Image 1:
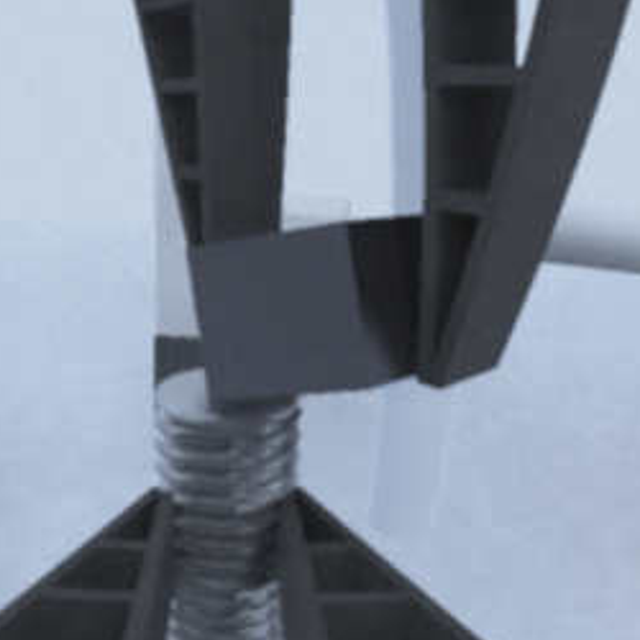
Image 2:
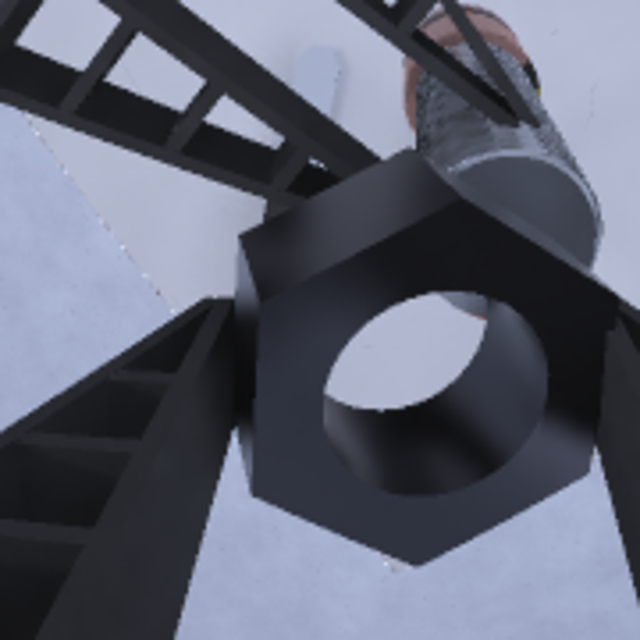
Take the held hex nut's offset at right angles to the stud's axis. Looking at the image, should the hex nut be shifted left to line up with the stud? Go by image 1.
Yes
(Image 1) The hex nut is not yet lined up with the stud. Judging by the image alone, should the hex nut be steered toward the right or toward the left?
Toward the left
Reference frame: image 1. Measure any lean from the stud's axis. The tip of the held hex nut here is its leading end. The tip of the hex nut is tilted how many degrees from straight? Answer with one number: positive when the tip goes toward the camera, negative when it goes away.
+11°
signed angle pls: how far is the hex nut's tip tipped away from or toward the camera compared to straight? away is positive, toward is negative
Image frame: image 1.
-11°
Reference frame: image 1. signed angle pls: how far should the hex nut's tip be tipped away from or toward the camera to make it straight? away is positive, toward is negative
+11°
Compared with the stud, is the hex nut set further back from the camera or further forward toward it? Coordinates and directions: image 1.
Further forward
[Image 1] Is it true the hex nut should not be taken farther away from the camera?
No
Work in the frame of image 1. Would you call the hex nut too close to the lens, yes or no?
Yes
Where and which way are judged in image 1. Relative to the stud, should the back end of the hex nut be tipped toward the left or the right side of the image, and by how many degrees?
Toward the right side, 10 degrees
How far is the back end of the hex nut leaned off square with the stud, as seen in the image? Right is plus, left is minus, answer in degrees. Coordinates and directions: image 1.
-10°
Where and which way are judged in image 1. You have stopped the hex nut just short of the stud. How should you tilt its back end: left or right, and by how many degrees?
Right, 10°
